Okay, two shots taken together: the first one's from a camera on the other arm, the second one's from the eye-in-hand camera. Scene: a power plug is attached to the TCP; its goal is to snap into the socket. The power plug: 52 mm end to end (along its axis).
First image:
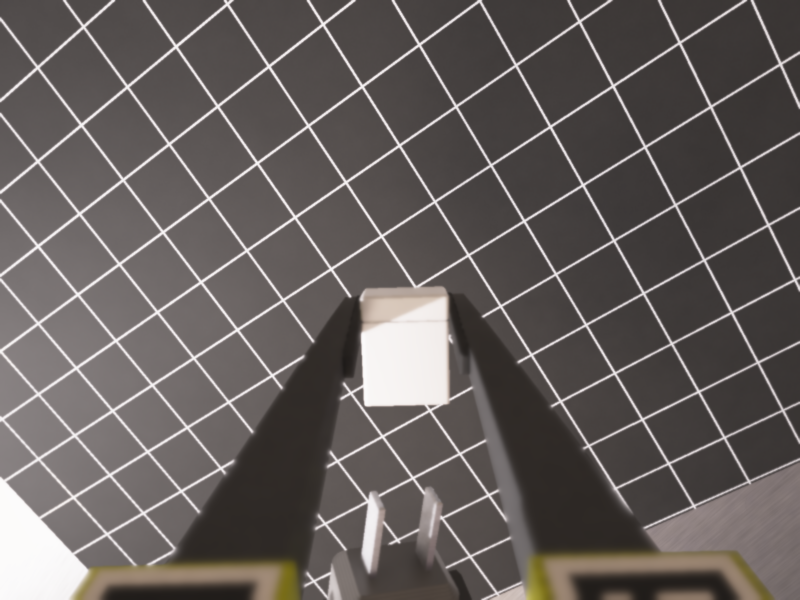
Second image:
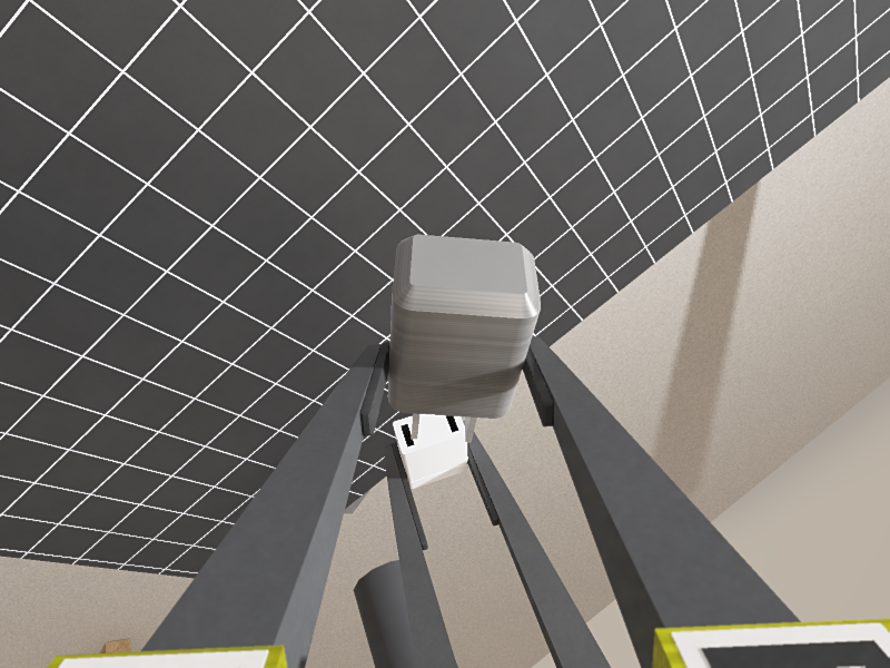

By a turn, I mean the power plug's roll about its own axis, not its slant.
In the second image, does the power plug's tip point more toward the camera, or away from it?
Away

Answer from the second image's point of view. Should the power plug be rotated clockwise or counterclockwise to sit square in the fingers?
Counterclockwise

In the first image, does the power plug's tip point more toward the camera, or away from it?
Toward
